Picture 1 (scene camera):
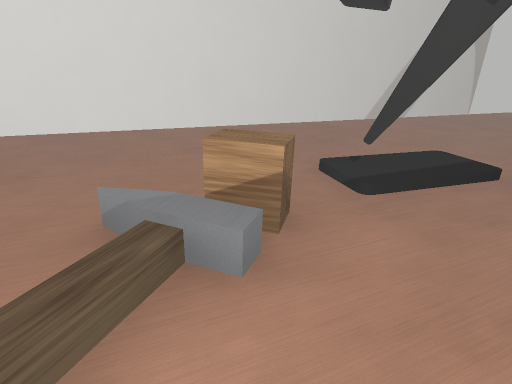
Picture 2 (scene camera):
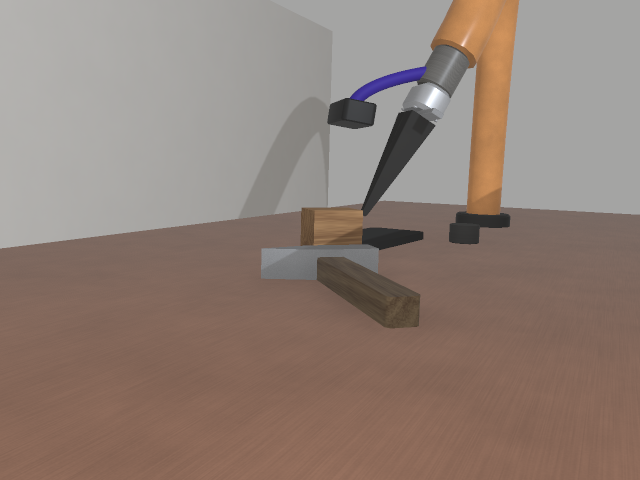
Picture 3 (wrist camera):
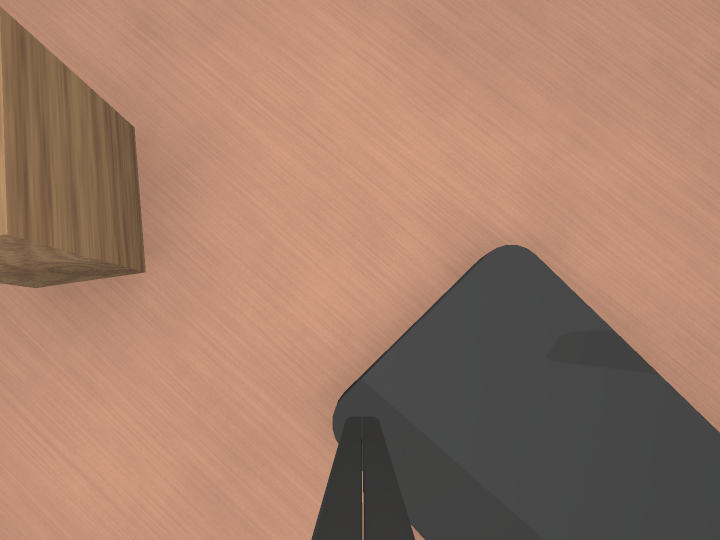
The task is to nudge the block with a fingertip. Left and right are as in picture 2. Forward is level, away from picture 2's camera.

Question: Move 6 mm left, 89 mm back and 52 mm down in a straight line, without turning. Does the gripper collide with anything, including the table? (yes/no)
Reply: yes
